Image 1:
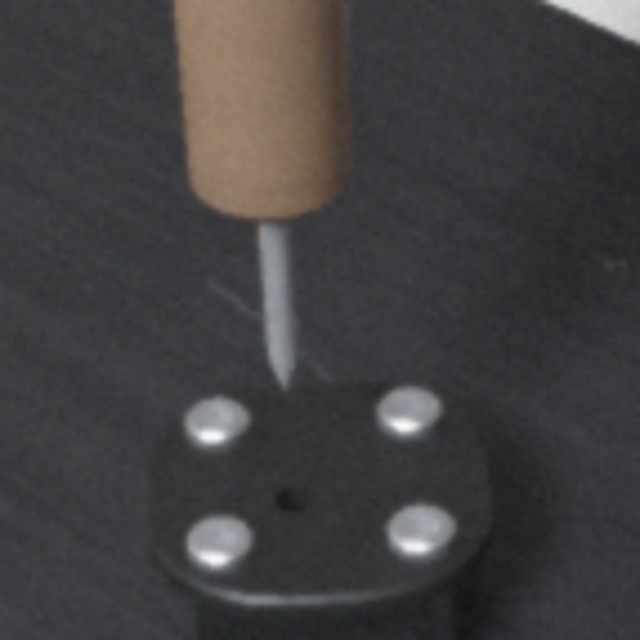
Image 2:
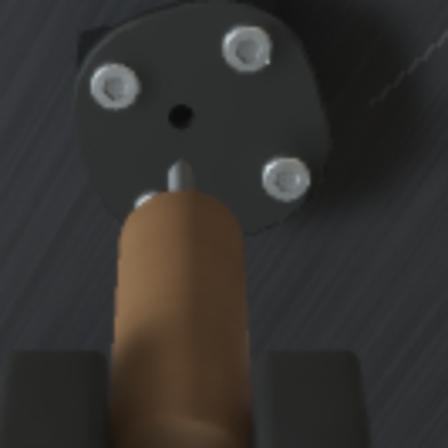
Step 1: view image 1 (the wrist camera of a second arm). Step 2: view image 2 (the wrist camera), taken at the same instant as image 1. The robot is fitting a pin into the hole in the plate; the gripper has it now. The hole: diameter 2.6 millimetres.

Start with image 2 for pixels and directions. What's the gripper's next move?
It's lined up and straight, so push it straight in.
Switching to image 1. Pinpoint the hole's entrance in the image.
(293, 499)
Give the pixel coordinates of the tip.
(285, 388)
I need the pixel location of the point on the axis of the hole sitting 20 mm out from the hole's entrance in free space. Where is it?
(277, 272)
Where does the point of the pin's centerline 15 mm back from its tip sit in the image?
(273, 209)
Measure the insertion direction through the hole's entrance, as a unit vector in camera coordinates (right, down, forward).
[0.03, 0.72, 0.70]
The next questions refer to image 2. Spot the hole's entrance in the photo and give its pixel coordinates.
(181, 116)
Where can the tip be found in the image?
(181, 159)
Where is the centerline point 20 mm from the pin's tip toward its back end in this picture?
(181, 256)
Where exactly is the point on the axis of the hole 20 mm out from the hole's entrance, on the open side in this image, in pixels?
(181, 205)
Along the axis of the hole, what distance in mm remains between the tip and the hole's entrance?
10.1 mm
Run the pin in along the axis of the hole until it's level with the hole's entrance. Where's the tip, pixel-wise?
(181, 116)
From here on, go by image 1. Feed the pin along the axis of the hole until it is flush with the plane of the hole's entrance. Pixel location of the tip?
(293, 499)
